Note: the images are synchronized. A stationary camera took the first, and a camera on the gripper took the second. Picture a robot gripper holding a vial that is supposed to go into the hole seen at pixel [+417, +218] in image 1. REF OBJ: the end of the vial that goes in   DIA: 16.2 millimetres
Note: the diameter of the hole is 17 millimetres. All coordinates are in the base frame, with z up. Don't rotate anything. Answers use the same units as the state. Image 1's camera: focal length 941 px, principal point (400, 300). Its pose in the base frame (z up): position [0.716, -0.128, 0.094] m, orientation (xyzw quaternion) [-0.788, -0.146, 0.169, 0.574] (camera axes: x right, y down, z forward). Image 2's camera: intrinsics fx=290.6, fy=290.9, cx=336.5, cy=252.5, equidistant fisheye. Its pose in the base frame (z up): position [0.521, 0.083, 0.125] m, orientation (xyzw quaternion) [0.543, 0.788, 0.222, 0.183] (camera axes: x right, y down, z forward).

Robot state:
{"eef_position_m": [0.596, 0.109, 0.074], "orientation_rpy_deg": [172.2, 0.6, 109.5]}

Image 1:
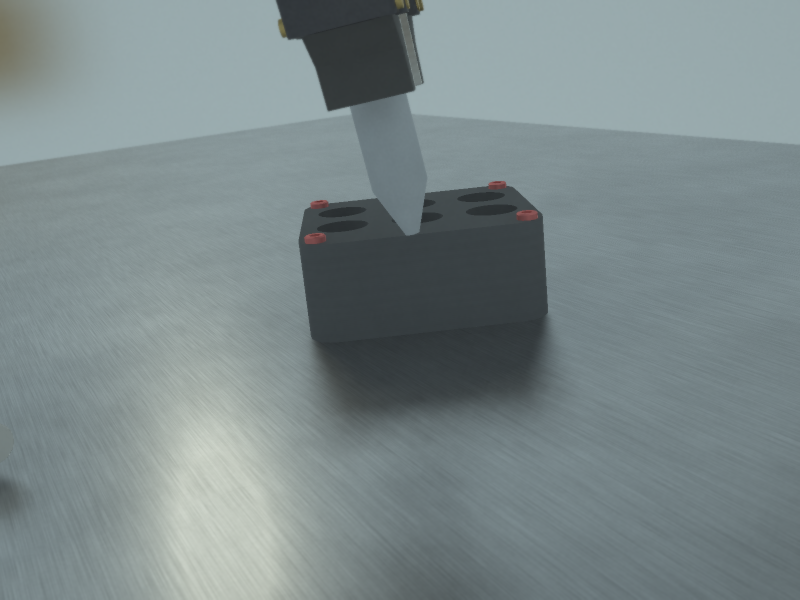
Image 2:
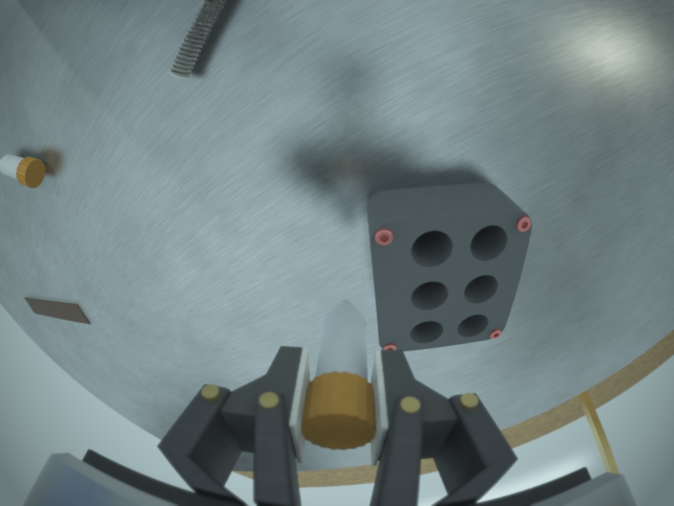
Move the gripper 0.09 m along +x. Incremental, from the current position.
[0.090, 0.000, 0.000]
